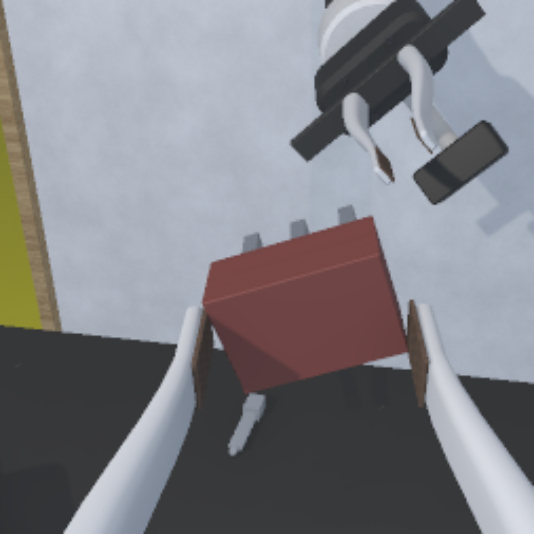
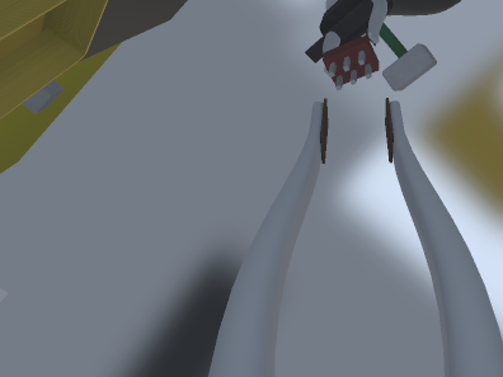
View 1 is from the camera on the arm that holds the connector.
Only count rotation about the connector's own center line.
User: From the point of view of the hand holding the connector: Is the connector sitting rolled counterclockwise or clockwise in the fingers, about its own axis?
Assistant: counterclockwise

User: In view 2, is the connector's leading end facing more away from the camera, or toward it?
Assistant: toward

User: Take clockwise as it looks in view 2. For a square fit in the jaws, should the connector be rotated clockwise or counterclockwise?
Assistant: counterclockwise

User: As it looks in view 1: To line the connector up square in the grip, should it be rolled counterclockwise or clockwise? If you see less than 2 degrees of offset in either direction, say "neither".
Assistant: clockwise

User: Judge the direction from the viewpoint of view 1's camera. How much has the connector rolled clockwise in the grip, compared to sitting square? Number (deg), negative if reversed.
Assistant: -17
